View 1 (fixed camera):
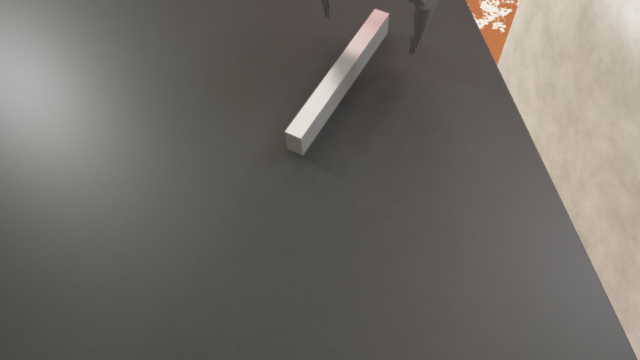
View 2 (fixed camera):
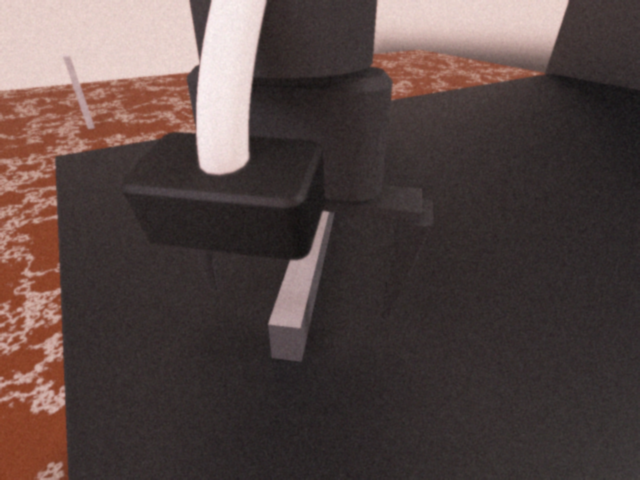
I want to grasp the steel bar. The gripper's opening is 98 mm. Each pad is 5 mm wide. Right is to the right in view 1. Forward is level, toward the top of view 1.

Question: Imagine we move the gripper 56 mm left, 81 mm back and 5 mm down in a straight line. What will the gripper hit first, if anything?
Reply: Nothing
